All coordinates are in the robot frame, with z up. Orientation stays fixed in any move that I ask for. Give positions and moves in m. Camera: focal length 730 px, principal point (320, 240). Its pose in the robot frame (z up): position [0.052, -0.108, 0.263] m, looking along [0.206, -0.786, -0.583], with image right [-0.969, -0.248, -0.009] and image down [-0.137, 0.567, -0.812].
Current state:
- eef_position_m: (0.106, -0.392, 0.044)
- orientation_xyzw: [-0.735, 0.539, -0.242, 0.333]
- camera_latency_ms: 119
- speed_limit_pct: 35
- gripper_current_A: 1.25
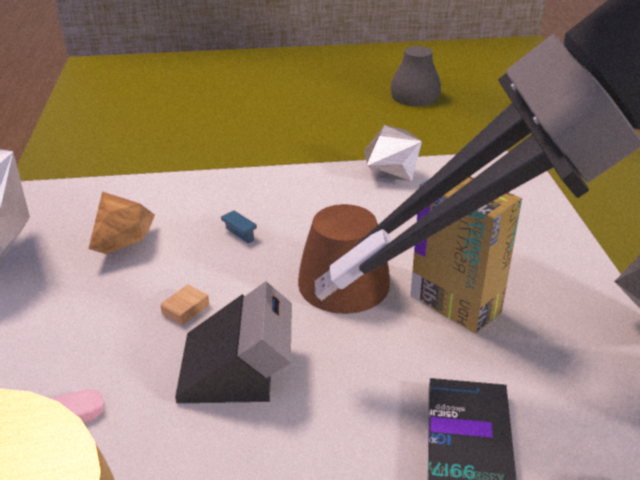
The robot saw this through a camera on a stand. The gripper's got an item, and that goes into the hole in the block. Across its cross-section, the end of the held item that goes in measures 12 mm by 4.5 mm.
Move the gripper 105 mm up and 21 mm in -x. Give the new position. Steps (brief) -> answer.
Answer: Now at (0.106, -0.392, 0.044)
Move by (-0.021, 0.000, 0.105)
x: 0.106 - 0.021 = 0.085
y: -0.392 + 0.000 = -0.392
z: 0.044 + 0.105 = 0.149
=> (0.085, -0.392, 0.149)
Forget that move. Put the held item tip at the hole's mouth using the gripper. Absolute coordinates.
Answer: (0.130, -0.394, 0.028)
